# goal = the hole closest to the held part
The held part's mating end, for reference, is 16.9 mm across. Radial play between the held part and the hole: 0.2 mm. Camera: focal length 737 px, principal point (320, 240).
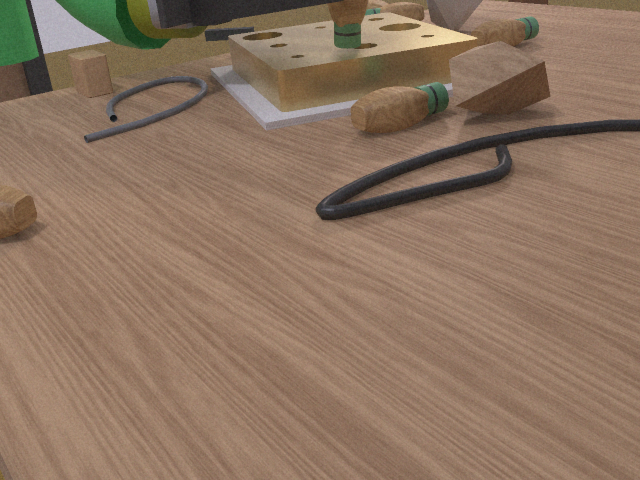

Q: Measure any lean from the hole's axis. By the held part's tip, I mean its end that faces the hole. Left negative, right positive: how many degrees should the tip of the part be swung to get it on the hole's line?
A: 4°
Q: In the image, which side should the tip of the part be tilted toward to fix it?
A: Right
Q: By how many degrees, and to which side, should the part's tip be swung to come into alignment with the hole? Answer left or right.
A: 4 degrees, right
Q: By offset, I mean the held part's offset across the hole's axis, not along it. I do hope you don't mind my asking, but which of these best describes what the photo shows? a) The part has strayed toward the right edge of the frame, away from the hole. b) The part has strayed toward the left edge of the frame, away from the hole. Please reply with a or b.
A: b
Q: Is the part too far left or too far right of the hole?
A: left
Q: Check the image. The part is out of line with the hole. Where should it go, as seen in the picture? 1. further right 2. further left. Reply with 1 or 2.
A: 1
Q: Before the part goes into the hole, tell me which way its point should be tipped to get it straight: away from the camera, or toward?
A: Toward
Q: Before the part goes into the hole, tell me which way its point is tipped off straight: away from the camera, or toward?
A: Away
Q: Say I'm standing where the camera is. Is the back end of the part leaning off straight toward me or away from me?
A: Toward
